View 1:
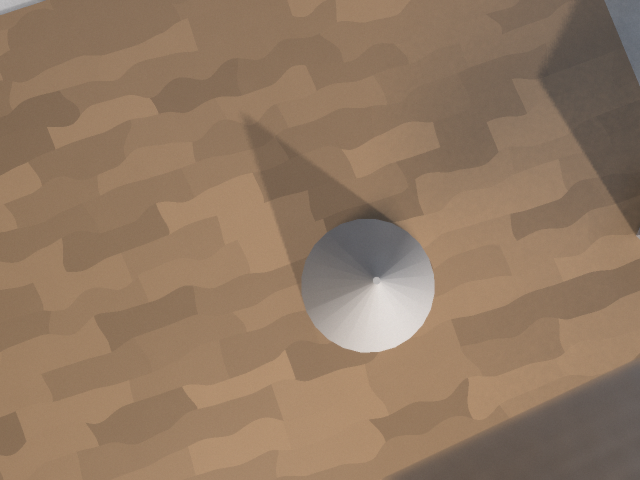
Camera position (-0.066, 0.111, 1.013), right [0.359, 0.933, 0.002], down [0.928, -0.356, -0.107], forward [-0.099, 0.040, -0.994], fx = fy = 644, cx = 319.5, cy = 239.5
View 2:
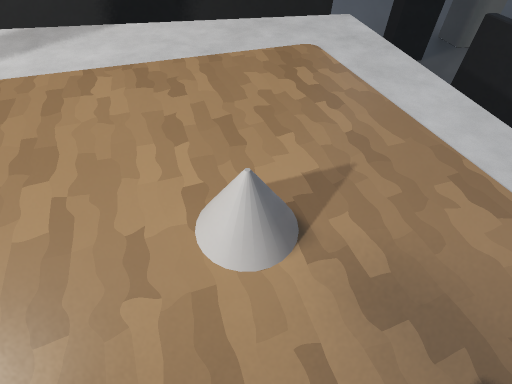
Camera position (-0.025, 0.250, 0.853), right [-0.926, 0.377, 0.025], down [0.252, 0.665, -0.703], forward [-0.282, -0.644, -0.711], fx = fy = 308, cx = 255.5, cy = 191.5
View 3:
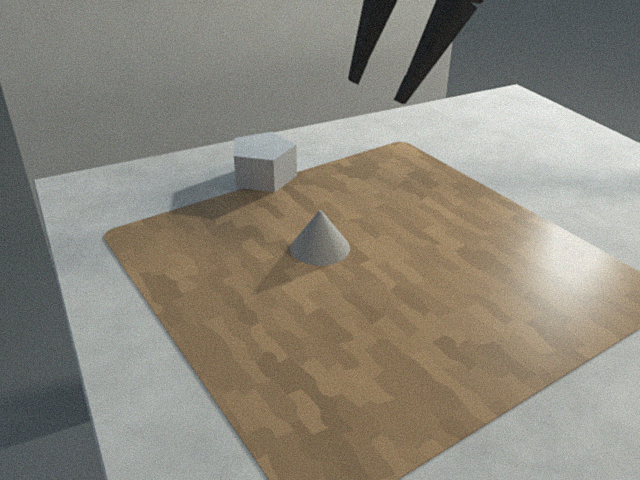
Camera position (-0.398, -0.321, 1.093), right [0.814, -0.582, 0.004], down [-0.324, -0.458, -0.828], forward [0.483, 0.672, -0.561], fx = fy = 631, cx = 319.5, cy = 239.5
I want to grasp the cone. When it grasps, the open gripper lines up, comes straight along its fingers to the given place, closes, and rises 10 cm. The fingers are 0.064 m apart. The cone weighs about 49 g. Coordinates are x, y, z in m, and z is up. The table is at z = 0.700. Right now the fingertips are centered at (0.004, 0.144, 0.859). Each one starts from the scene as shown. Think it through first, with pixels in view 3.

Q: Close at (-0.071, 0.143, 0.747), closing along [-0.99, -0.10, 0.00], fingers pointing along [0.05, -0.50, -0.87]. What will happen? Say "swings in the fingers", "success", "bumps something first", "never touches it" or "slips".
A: Open fingertips: (291, 219) and (337, 199)
Their height above the table: 0.047 m
Way in: clear.
Between the pads: nothing. They close 0.002 m short of it.
Answer: never touches it

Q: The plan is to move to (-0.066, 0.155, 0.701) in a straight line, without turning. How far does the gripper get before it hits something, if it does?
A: Path of the gripper's tip: (375, 92) to (312, 239)
Height above the table: 0.159 m to 0.001 m
After 0.154 m, a finger hits the cone at (334, 236).
Answer: About 0.154 m

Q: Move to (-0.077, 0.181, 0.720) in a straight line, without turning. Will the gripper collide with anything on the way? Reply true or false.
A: Path of the gripper's tip: (375, 92) to (291, 217)
Height above the table: 0.159 m to 0.020 m
After 0.139 m, a finger hits the cone at (321, 211).
Answer: true
